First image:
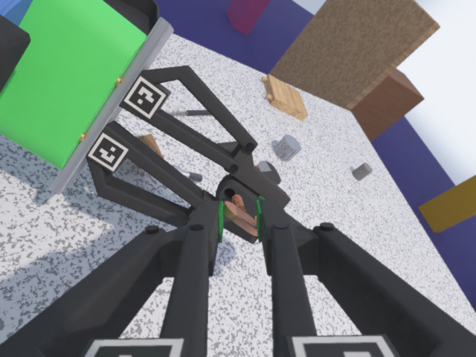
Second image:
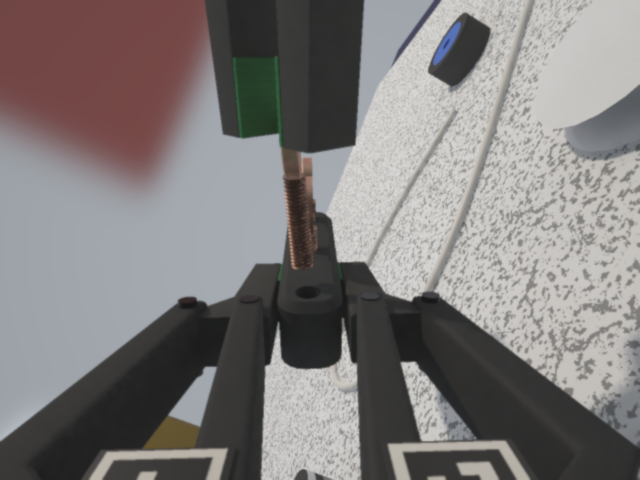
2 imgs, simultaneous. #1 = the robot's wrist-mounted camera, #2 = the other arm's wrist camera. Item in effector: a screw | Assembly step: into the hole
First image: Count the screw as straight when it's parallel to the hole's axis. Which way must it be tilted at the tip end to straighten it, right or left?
right
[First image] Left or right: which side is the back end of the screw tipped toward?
Right
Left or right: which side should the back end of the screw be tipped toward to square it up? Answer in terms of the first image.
Left
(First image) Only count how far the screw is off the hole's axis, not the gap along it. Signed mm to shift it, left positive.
5 mm
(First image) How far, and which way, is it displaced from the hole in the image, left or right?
5 mm right
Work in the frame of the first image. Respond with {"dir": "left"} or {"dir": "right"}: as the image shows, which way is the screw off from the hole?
{"dir": "right"}
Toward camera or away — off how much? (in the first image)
1 mm away from the camera.
